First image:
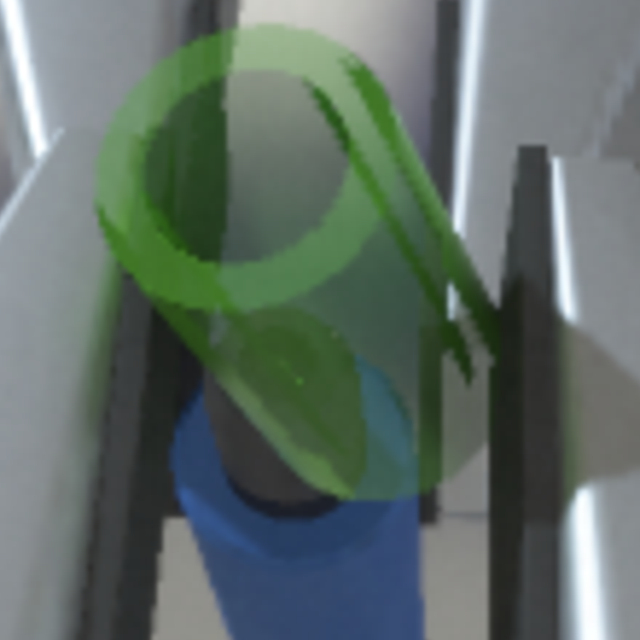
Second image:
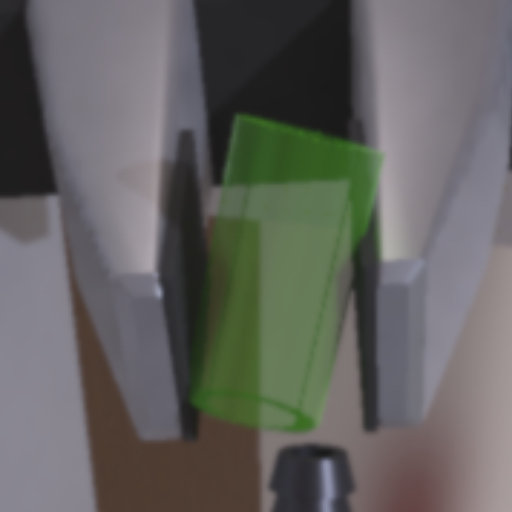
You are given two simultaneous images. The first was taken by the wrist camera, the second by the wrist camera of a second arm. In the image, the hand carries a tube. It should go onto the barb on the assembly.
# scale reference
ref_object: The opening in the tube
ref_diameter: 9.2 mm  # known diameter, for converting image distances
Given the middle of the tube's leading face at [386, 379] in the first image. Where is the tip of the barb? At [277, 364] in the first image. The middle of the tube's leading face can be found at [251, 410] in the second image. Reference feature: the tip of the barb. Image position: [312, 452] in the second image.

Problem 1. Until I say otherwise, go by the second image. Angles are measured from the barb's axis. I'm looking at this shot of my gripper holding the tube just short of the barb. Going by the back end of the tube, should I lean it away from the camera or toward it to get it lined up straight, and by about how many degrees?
Away from the camera, 1.5°
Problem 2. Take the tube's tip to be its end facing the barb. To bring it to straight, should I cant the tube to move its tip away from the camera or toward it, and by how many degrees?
Tip toward the camera, 1.5°
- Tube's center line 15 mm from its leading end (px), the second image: [285, 252]
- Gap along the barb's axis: 4 mm
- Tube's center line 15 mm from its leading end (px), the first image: [308, 262]
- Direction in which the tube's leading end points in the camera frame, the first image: [0.23, 0.33, 0.92]
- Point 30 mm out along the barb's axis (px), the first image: [228, 113]
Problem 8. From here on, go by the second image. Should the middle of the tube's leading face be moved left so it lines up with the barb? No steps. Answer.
No
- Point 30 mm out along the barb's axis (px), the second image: [318, 109]
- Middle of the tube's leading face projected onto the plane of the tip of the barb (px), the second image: [251, 446]
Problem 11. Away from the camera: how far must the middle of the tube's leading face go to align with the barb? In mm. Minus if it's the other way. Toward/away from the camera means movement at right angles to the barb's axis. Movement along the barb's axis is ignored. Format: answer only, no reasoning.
-2
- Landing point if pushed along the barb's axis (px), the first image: [388, 402]
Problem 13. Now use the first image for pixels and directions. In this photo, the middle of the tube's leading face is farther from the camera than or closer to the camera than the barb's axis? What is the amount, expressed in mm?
3 mm closer
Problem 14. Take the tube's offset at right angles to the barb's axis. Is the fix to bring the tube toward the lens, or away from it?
Away from the lens, 3 mm.
